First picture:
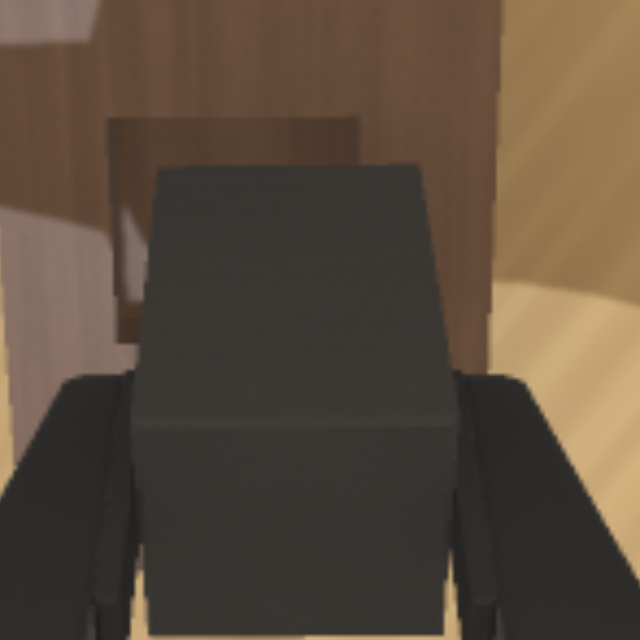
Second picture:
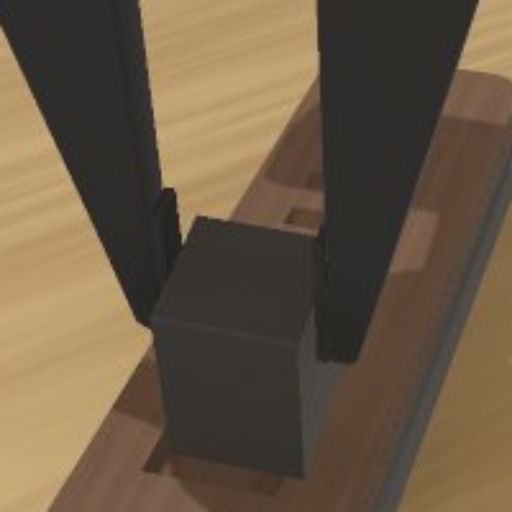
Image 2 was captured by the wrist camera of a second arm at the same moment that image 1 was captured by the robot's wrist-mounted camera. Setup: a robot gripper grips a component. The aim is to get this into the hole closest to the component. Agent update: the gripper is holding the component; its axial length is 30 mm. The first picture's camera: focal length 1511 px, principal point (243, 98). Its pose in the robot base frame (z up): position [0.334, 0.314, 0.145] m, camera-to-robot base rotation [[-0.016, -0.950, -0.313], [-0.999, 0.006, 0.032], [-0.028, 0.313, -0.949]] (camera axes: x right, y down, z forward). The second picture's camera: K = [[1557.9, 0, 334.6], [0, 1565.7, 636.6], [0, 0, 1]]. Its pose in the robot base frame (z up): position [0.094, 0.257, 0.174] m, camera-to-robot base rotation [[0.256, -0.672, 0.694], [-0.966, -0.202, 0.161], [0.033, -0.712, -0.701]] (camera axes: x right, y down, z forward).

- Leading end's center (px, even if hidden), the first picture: (288, 265)
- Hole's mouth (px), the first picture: (234, 233)
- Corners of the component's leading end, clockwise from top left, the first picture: (163, 168), (412, 165), (404, 355), (174, 357)
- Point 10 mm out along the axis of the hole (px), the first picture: (230, 282)
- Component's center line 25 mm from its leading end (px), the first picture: (293, 487)
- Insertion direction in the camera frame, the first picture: [0.03, -0.31, 0.95]
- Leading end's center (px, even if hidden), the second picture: (257, 416)
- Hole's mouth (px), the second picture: (229, 442)
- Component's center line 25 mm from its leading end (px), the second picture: (247, 300)
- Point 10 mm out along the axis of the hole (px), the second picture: (228, 390)
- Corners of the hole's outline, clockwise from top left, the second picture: (186, 391), (313, 415), (275, 497), (140, 471)
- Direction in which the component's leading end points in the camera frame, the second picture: [0.02, 0.53, 0.85]
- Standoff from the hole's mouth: 6.3 mm
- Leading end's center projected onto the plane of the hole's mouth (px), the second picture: (257, 449)
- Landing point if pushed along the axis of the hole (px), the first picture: (288, 236)
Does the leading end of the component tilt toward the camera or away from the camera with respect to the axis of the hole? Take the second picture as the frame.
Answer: Away
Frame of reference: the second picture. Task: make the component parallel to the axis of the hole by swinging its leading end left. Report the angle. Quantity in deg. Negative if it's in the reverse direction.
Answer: 3
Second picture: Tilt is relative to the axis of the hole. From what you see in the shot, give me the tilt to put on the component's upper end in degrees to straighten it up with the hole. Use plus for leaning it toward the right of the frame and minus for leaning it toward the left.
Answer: 3°
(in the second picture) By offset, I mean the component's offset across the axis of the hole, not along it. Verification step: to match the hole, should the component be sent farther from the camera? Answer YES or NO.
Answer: YES
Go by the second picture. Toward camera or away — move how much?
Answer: 1.7 mm away from the camera.
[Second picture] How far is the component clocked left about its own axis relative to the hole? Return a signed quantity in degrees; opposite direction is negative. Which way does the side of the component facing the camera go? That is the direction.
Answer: 0
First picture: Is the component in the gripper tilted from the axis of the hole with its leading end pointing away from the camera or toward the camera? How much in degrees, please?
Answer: Toward, 13°
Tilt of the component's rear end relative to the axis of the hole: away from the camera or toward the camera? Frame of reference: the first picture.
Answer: Away
